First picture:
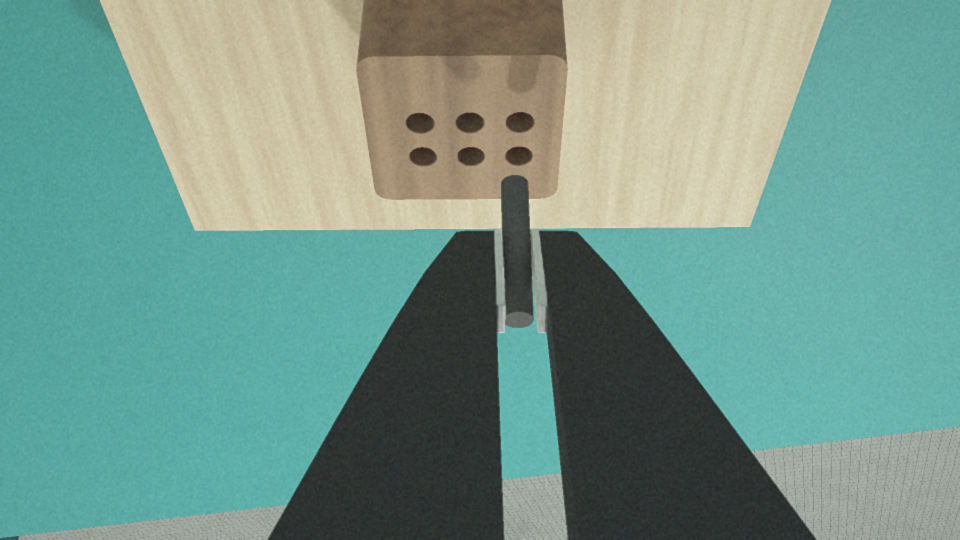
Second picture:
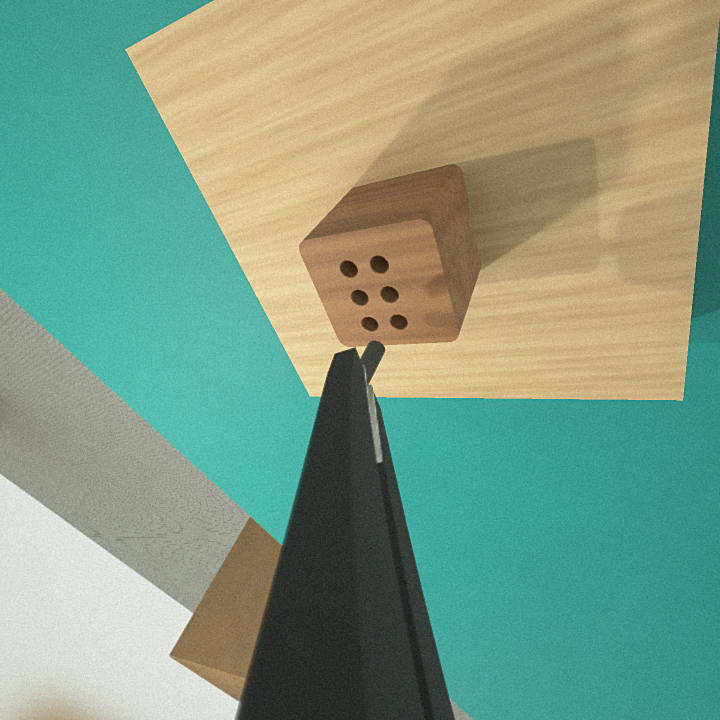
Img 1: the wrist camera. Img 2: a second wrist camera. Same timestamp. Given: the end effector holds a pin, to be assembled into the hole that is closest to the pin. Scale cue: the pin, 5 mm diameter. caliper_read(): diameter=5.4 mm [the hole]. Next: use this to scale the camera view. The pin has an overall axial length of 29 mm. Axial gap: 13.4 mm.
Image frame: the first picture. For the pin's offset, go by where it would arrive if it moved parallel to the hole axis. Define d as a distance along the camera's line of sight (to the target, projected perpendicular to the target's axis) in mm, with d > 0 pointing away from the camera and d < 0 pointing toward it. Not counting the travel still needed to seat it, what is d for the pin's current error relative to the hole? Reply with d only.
1.9
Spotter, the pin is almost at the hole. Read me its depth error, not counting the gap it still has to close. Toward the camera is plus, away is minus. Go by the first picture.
-1.9 mm
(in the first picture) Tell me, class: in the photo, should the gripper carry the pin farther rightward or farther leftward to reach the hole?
It should carry it farther rightward.
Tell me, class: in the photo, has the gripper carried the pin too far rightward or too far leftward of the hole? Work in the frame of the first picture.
It has carried it too far leftward.
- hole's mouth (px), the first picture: (520, 122)
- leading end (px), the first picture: (514, 183)
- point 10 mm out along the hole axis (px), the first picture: (521, 162)
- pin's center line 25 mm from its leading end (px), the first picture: (517, 298)
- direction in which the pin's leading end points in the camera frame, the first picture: [0.00, -0.82, 0.58]
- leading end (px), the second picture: (376, 347)
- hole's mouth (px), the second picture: (398, 322)
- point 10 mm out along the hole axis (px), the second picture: (388, 343)
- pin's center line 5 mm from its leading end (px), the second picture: (370, 359)
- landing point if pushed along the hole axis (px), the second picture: (391, 319)
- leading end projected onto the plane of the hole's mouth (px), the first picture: (513, 130)
